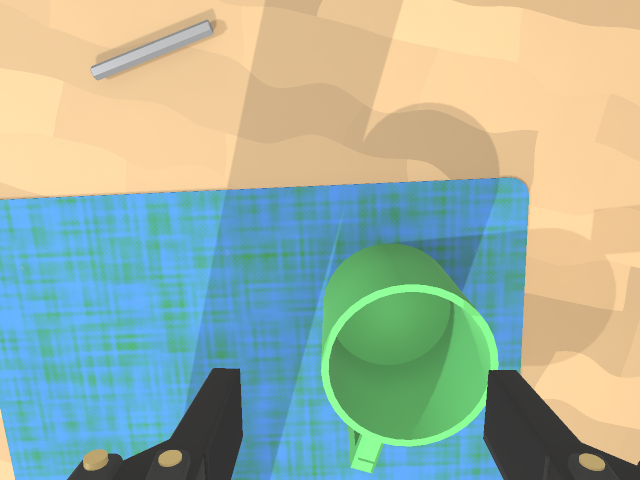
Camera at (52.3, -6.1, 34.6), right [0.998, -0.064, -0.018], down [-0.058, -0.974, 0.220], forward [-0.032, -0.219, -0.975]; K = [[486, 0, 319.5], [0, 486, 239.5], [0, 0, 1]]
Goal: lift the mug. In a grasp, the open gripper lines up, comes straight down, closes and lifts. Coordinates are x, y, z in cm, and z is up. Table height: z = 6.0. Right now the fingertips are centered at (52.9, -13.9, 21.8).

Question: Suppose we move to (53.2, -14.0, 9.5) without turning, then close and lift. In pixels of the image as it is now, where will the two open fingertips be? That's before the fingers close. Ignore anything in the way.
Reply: (288, 278) and (420, 278)

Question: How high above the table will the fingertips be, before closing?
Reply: 3.5 cm

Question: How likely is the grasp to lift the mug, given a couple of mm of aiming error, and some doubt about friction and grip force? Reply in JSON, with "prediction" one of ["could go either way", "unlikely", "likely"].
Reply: {"prediction": "unlikely"}
